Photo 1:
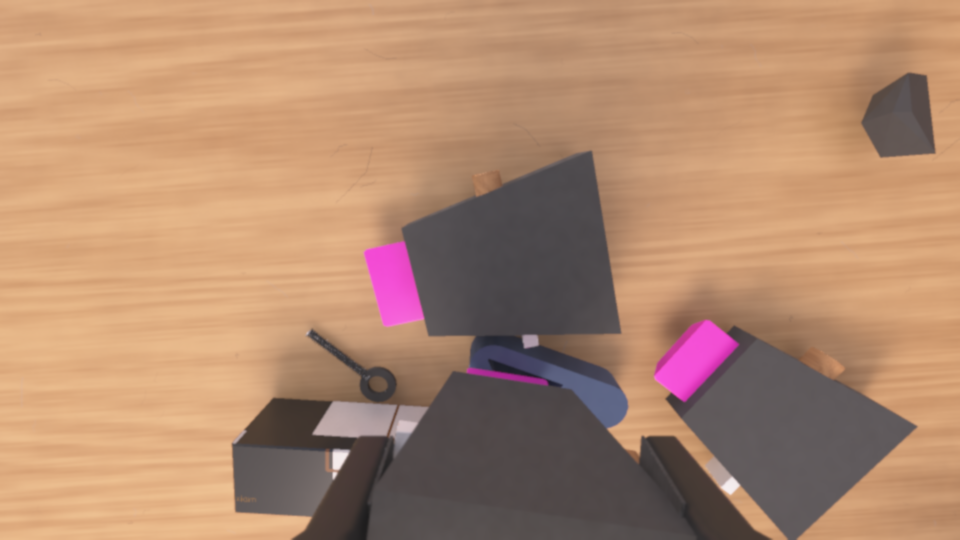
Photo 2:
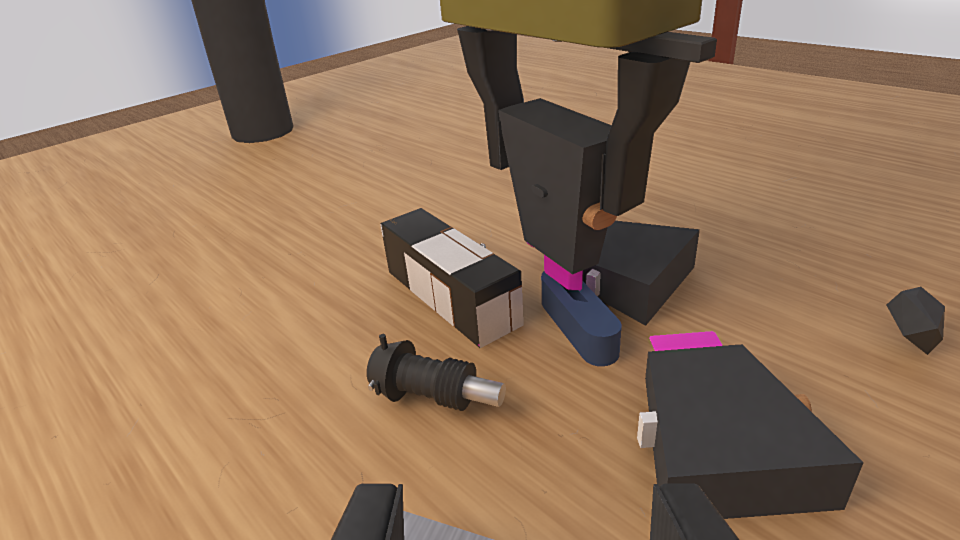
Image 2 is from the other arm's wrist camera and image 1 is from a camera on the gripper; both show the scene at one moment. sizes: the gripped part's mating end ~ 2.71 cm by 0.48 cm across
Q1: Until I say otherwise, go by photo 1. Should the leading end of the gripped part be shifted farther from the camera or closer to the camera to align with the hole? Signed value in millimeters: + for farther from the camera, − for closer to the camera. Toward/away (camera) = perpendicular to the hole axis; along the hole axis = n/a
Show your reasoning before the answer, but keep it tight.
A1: Photo 1: tip at [505, 379], hole at [523, 378]
Photo 2: tip at [559, 279], hole at [569, 287]
Let g be the gap along the axis, d the offset away from photo 1's camera, and s the offset to the right in photo 1
s ≈ -6.0 mm
In photo 1 it looks -0.6 mm out along the axis: 0.43 g + 0.9 d + 0.04 s = -0.6
In photo 2 it looks 3.9 mm out along the axis: 0.82 g - 0.48 d - 0.31 s = 3.9
Solving: g = 1.8 mm, d = -1.2 mm
Answer: 1.2
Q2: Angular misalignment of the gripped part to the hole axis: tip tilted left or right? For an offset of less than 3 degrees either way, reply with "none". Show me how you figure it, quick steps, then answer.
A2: Tip at [505, 379]
50 mm back along its center line: [517, 474]
If it were straight, that would be at [517, 474]
The difference has a component of 0.0 px left
At about 4.32 px/mm, that's 0.0 / 4.32 = 0.0 mm
Its rear end leans asin(0.0 / 50) = 0° that way
Answer: none
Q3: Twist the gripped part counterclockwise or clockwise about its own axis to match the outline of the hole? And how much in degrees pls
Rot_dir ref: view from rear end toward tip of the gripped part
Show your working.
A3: Across its tip, its midline runs from [468, 374] to [542, 385]
Matched to the hole, that would run from [470, 367] to [540, 391]
So it's rolled about 11° counterclockwise
Answer: 11 degrees clockwise
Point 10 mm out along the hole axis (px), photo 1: [526, 391]
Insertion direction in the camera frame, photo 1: [0.00, -0.21, 0.98]
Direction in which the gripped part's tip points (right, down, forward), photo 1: [0.00, -0.21, 0.98]
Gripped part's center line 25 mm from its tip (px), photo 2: [559, 232]
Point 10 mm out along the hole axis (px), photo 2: [569, 269]
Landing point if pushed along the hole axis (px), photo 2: [559, 282]
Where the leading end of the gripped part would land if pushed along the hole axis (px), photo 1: [505, 377]
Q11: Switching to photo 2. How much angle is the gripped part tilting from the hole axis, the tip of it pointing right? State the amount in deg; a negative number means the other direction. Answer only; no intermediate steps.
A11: 0
